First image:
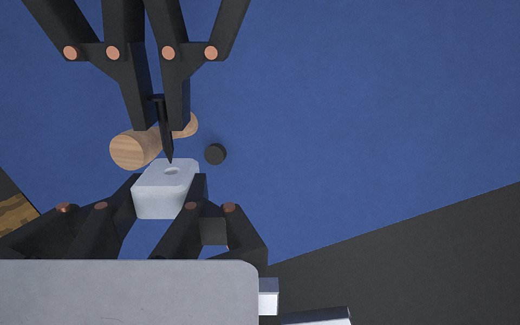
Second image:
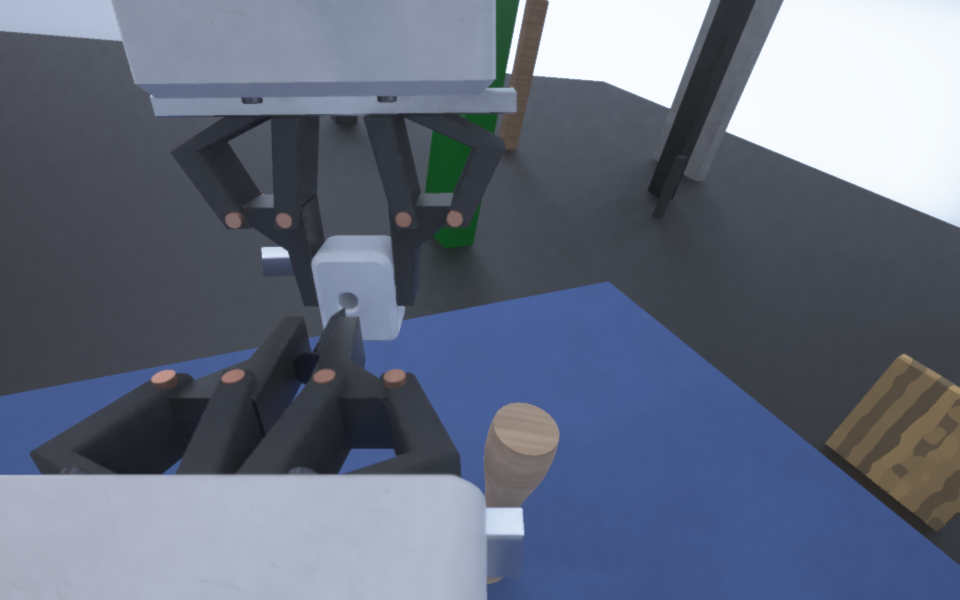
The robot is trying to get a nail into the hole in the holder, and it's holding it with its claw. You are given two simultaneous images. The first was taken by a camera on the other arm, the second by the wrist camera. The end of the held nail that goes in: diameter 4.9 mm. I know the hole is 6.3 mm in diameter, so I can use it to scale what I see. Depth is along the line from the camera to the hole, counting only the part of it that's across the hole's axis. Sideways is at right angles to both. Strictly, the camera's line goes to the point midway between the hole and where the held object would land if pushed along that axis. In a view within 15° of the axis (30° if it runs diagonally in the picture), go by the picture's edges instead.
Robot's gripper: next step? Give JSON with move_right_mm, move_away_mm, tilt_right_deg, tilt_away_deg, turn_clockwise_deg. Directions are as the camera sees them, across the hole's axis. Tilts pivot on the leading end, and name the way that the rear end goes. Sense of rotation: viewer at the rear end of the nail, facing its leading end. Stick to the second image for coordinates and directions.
{"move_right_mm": 0.2, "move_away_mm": 0.1, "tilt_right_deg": 0, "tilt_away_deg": 0, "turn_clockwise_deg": 0}
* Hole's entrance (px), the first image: (171, 170)
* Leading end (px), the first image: (170, 163)
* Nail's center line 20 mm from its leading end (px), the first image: (164, 122)
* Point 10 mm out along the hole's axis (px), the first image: (168, 151)
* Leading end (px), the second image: (344, 308)
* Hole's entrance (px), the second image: (347, 302)
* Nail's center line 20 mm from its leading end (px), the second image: (326, 345)
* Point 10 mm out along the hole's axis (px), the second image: (339, 319)
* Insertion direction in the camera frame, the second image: [0.01, -0.49, 0.87]
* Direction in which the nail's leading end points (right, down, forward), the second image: [0.01, -0.49, 0.87]
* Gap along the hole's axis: 4 mm
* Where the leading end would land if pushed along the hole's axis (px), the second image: (347, 302)
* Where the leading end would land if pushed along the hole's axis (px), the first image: (171, 171)
